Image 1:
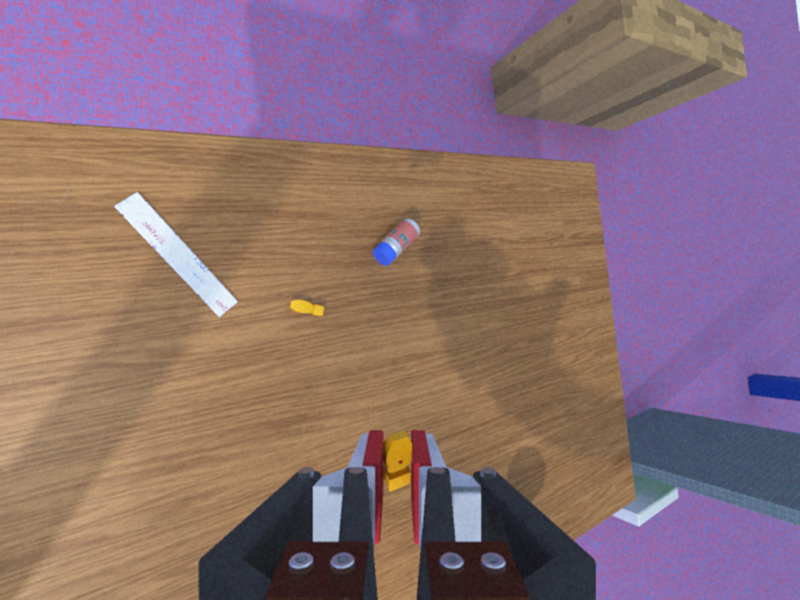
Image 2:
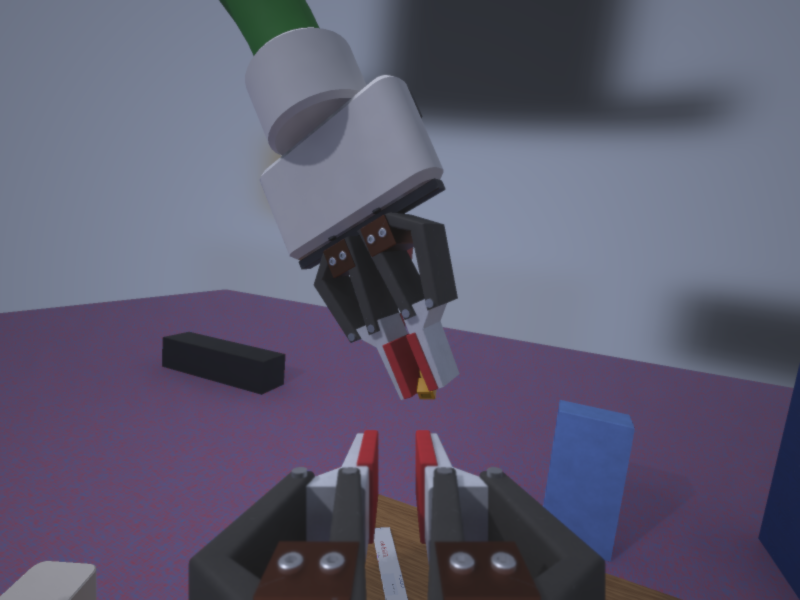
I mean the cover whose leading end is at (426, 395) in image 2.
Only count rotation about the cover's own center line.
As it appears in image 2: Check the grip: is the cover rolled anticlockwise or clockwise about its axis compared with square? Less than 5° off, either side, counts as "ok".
Clockwise

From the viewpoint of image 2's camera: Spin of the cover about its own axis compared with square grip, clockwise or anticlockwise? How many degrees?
Clockwise, 22.7°

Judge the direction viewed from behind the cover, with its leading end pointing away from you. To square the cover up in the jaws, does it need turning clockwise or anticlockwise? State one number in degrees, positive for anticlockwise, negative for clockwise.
-22.7
